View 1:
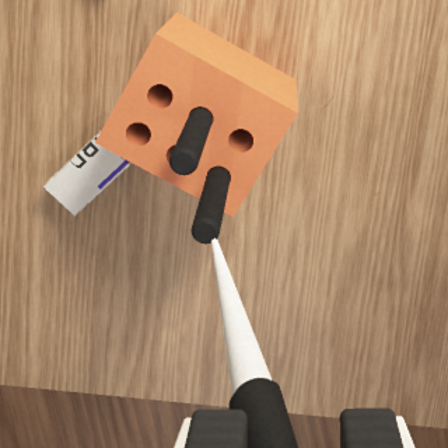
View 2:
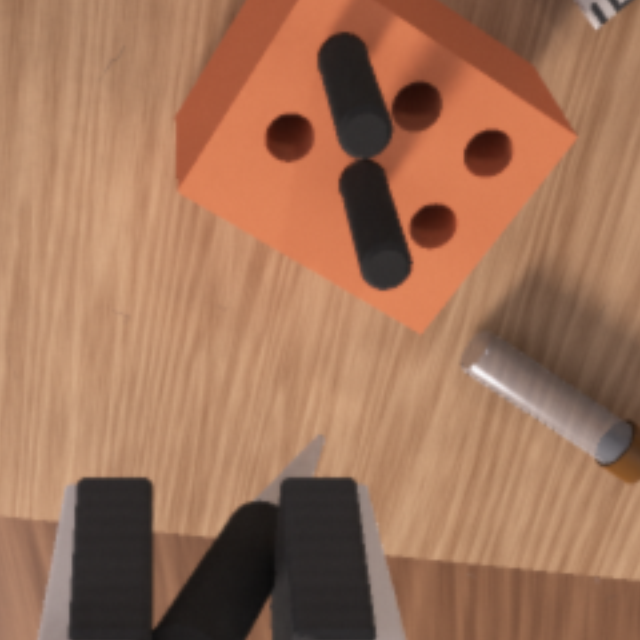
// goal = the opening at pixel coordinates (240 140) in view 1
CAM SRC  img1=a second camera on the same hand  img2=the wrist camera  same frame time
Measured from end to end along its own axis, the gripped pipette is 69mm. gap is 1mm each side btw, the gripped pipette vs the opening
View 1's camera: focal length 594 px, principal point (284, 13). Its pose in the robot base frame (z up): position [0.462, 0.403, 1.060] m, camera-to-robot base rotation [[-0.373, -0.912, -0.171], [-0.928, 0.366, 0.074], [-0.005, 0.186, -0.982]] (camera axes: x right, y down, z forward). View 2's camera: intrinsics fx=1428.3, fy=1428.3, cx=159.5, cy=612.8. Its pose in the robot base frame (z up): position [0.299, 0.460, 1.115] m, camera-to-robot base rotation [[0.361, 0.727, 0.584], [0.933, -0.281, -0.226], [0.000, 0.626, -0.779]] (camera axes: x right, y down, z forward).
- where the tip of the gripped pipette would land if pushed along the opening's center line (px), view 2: (281, 202)
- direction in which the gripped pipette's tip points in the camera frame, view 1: [-0.29, -0.37, 0.88]
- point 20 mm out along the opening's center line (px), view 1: (236, 166)
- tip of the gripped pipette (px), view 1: (214, 241)
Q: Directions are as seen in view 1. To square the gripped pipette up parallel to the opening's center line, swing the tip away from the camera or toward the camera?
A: away
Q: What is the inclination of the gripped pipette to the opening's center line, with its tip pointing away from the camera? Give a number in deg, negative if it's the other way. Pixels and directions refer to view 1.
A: -9
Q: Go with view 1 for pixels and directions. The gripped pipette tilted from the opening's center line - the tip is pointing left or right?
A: left
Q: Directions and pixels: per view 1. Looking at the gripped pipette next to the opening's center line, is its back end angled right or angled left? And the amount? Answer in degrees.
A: right, 19°
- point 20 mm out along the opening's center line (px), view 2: (298, 182)
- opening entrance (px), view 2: (289, 137)
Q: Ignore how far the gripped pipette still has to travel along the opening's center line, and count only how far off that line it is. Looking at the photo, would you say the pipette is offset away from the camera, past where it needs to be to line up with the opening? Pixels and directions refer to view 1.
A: No
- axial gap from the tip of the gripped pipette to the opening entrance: 81 mm
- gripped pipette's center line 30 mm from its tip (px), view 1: (248, 372)
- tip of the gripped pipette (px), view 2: (320, 439)
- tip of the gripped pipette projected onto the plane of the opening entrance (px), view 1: (242, 108)
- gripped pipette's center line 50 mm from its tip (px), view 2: (228, 589)
